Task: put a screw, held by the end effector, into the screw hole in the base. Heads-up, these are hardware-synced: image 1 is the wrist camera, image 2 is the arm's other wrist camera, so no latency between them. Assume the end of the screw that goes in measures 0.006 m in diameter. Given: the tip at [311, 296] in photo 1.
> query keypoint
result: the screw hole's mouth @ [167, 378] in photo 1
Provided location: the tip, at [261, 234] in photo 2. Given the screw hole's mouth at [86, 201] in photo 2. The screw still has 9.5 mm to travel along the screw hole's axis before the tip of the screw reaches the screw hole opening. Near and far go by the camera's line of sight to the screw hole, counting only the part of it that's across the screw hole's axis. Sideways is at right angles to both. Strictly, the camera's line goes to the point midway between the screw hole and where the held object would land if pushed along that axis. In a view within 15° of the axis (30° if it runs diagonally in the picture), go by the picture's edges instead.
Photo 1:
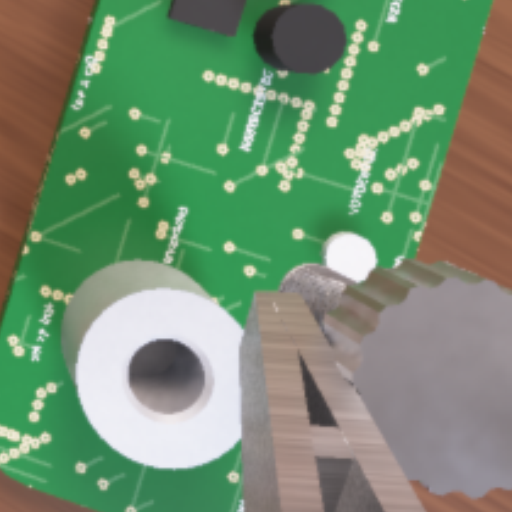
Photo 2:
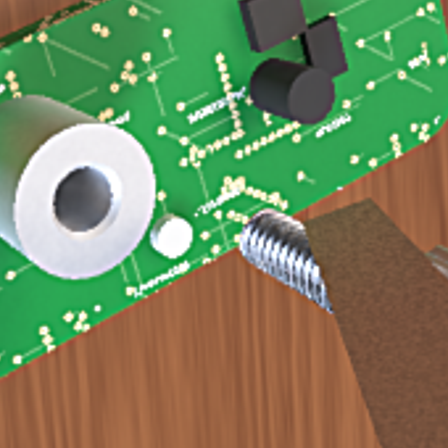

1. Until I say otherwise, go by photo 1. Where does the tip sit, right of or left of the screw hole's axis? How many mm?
10.2 mm right
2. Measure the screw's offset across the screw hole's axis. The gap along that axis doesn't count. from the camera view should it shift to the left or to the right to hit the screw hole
to the left
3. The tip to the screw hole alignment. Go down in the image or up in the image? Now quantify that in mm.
10.3 mm down
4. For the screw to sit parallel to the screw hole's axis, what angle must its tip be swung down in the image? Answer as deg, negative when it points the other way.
1
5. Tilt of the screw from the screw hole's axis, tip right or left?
left
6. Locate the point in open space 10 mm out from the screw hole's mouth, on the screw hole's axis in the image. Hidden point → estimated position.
[191, 413]
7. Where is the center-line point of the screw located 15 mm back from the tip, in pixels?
[398, 348]
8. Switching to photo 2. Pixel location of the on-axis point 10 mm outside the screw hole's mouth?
[142, 234]
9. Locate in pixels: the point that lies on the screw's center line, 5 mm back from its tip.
[299, 257]
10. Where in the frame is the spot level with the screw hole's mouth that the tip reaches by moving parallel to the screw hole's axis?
[201, 204]
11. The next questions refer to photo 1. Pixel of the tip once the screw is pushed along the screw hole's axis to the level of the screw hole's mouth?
[278, 272]
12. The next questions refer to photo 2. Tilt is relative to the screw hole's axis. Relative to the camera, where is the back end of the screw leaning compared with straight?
Away from the camera
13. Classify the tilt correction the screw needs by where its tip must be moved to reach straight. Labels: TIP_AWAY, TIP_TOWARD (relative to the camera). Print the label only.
TIP_AWAY
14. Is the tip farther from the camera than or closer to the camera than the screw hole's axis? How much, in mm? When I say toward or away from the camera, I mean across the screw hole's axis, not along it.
13.3 mm farther
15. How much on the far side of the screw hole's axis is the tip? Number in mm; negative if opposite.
13.3
